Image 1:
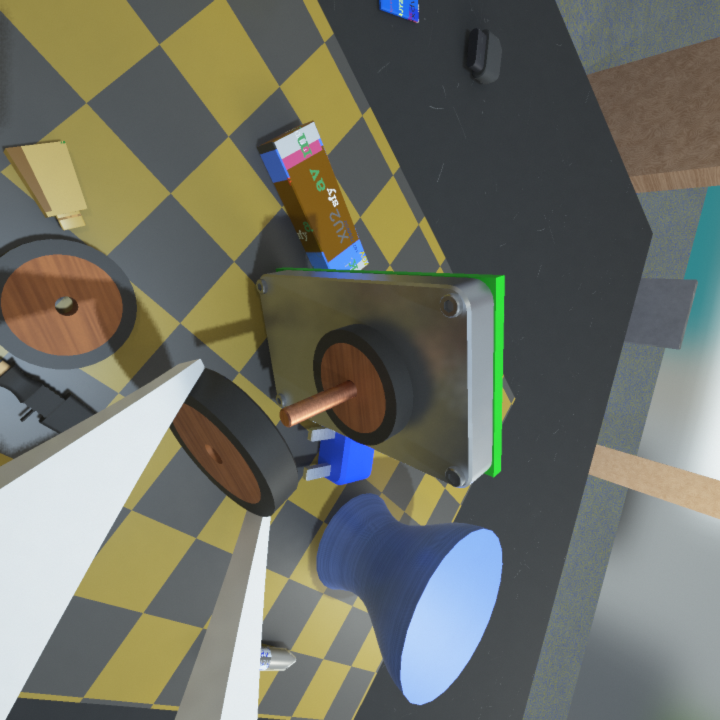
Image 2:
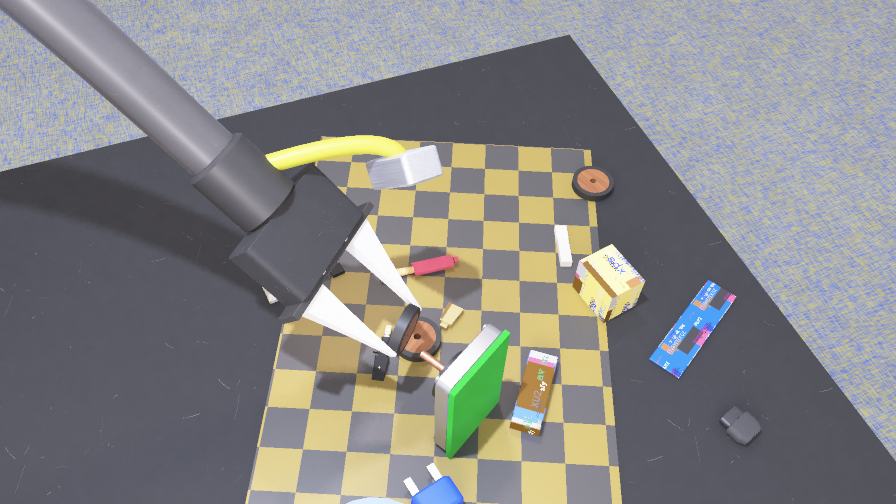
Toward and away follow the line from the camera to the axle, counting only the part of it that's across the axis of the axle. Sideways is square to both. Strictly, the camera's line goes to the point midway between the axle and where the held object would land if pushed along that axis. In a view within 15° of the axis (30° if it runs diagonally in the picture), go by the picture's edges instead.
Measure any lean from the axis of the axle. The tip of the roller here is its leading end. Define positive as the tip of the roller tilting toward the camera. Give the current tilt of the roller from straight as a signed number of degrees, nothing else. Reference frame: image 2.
-12
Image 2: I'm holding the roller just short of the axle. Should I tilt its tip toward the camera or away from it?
Toward the camera.
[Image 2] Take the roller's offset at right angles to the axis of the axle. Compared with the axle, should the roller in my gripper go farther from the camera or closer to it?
It should go farther from the camera.
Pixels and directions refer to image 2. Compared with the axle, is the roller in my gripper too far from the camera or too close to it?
It's too close to the camera.
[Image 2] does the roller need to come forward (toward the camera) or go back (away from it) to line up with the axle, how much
back, 3.8 mm
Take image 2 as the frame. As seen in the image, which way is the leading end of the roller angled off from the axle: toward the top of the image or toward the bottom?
top
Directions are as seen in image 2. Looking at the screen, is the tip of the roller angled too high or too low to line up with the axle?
Too high
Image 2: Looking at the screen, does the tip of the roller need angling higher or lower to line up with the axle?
Lower
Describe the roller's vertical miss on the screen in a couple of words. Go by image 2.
Too far up
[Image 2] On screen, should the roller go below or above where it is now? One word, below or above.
below
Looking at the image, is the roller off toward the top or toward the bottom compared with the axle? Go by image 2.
It's off toward the top of the image.
